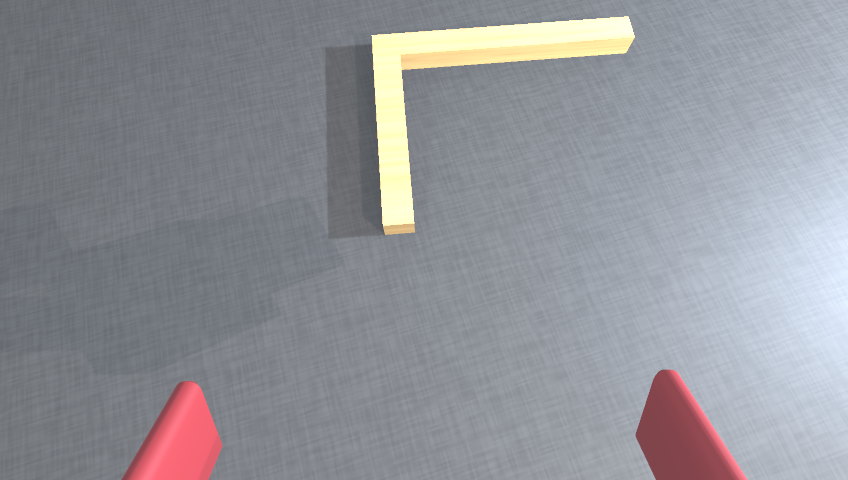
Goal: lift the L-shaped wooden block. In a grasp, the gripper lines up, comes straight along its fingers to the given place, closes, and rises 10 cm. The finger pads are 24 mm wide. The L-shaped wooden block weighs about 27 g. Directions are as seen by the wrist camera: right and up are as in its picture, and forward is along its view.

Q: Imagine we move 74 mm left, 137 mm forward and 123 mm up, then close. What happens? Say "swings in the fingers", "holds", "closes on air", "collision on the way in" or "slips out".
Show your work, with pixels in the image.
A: Open fingertips: (192, 81) and (376, 77)
Their height above the table: 15 mm
Way in: a finger hits the L-shaped wooden block at (382, 103).
Answer: collision on the way in
